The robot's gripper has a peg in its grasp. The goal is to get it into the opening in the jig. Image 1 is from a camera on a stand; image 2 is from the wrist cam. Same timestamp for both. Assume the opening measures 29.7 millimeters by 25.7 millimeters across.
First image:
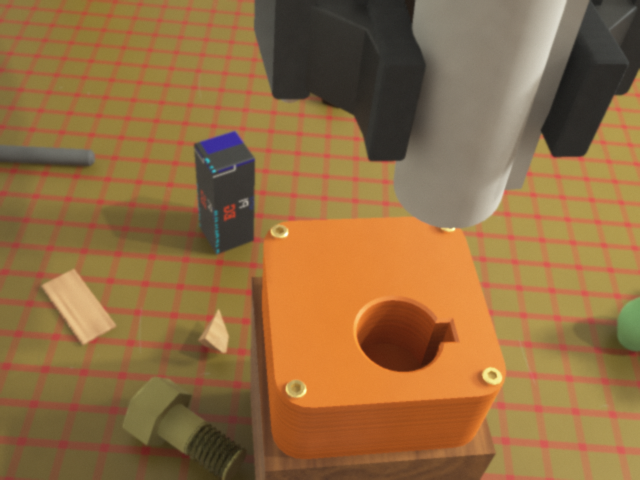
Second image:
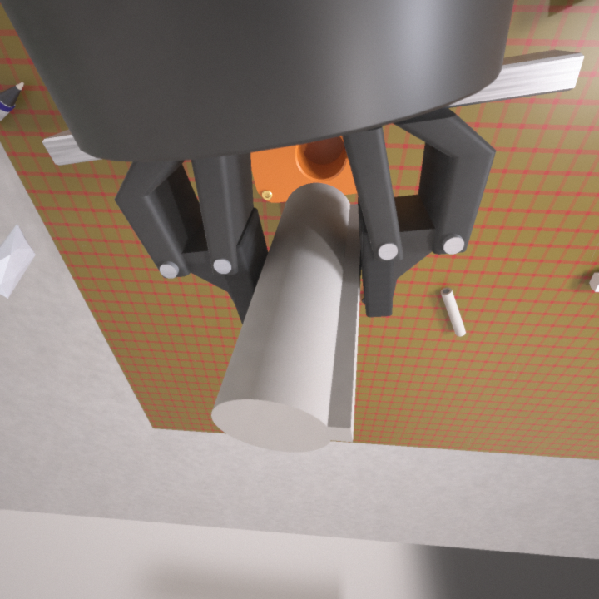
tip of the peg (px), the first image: (447, 184)
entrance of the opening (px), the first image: (399, 333)
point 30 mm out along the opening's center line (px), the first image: (416, 272)
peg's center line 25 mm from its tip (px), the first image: (464, 108)
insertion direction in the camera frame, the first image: [-0.08, 0.64, 0.76]
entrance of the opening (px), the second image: (321, 155)
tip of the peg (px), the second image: (318, 214)
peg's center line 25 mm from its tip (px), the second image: (308, 256)
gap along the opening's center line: 65.7 mm
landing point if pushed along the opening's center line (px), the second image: (322, 159)
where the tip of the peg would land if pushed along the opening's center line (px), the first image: (401, 338)
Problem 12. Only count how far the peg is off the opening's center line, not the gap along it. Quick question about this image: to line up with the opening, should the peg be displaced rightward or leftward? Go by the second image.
It should be displaced leftward.
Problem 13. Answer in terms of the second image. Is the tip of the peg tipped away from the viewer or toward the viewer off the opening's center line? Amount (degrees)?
7° toward
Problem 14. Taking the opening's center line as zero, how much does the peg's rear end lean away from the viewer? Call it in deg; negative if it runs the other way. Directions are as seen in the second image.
7
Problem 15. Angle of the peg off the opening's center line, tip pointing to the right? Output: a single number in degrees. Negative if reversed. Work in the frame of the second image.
4
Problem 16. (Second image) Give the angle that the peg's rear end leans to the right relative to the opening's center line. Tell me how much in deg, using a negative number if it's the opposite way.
-4
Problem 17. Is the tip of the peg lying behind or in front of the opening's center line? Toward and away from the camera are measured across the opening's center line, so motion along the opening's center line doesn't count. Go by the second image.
behind
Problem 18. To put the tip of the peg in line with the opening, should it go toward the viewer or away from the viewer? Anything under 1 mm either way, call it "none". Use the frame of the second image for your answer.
toward
